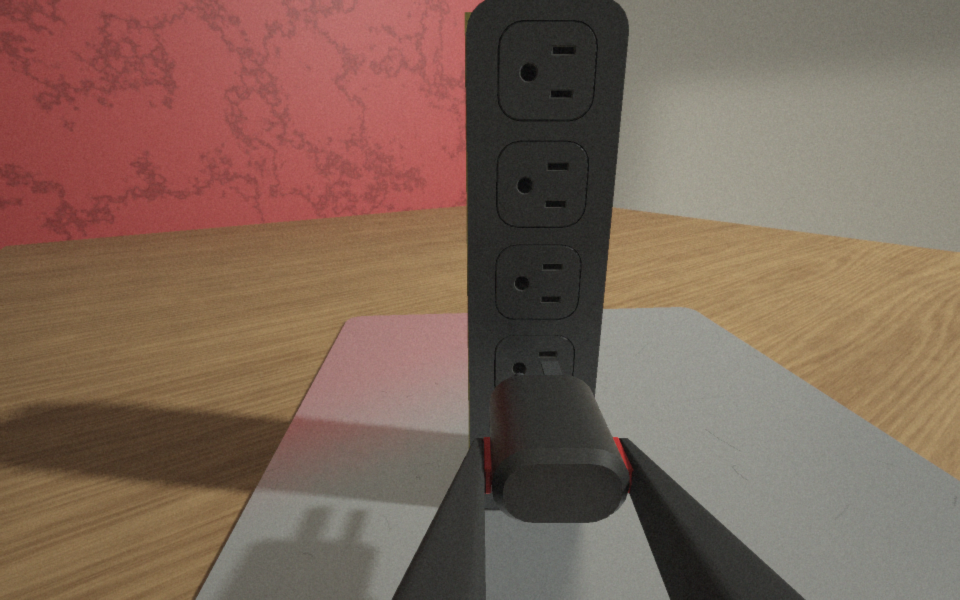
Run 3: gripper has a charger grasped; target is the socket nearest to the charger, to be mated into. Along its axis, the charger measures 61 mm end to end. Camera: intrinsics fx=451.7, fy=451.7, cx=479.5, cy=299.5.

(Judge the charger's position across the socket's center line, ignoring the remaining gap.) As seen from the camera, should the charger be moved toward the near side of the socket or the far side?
far
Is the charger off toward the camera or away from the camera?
toward the camera
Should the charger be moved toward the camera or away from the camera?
away from the camera
